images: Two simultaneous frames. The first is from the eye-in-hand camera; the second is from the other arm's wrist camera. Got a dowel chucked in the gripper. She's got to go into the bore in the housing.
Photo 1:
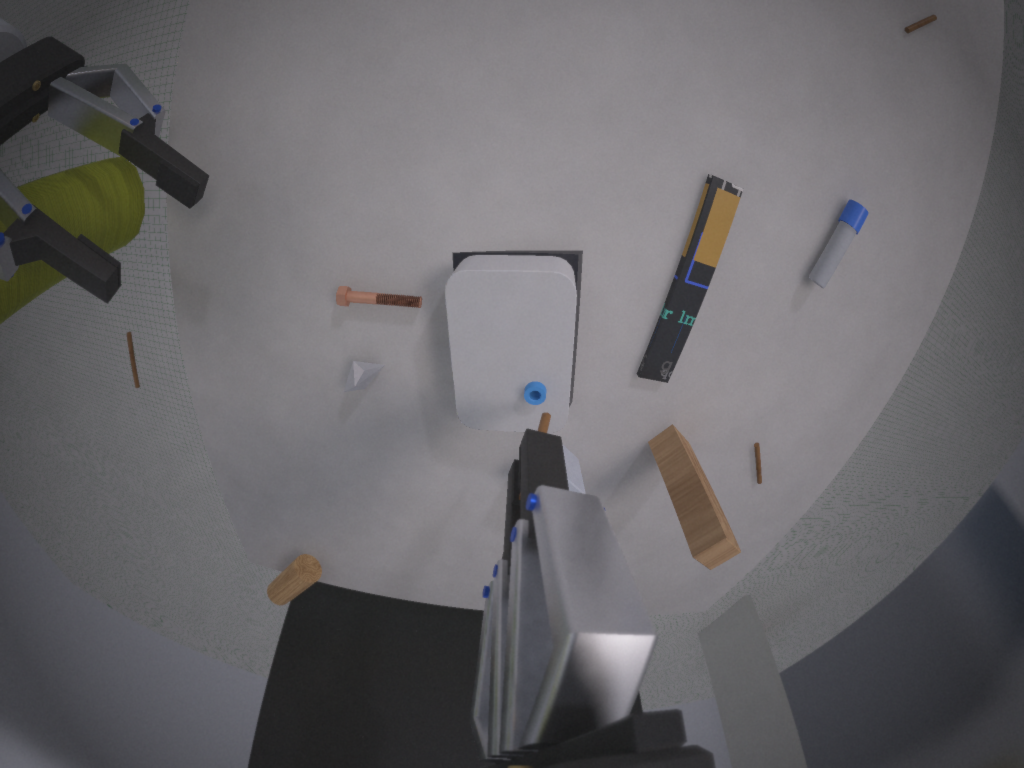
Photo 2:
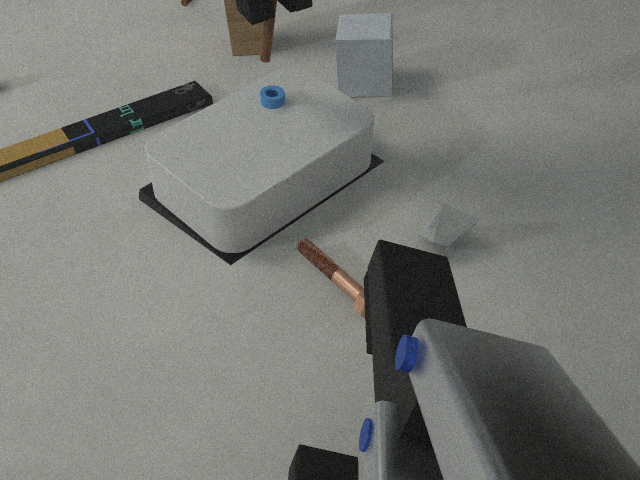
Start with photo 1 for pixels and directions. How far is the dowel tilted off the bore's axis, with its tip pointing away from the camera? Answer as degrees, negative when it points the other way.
-3.2
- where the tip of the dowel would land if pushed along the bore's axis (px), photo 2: x=266, y=85
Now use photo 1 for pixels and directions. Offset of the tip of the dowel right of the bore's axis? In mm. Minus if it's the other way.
+5.6
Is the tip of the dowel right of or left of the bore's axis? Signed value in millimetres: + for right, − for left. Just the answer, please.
+5.6
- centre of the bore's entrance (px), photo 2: x=272, y=92
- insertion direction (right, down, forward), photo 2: [-0.02, 0.69, 0.73]
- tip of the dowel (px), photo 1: x=546, y=416
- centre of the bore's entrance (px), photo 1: x=535, y=396
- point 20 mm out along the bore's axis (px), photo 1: x=532, y=423
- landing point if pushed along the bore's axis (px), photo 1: x=547, y=399
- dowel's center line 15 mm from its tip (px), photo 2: x=268, y=27
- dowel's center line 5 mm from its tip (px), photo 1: x=544, y=423
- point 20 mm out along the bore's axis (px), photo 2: x=270, y=50
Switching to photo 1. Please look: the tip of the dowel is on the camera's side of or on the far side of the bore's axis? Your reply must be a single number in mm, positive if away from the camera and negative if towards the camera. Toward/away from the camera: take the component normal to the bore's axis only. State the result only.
+1.5
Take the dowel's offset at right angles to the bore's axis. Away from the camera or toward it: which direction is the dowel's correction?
Toward the camera.
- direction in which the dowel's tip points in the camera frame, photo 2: [-0.14, 0.64, 0.76]
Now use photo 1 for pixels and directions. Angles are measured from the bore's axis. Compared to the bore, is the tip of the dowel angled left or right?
Right.
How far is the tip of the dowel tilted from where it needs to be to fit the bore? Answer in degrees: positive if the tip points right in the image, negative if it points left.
+7.5°
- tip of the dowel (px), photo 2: x=265, y=59
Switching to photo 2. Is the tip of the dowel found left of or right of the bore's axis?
left
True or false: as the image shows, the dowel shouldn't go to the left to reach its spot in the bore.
True
